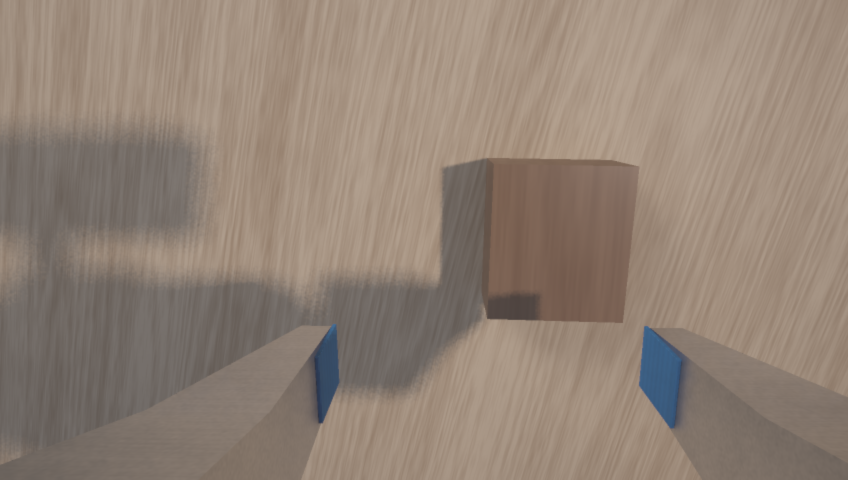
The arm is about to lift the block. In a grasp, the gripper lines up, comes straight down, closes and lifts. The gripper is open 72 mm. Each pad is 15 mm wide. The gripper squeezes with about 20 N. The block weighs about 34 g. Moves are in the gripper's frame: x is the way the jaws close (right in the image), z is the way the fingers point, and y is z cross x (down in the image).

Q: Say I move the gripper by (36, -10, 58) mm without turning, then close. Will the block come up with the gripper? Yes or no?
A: Yes
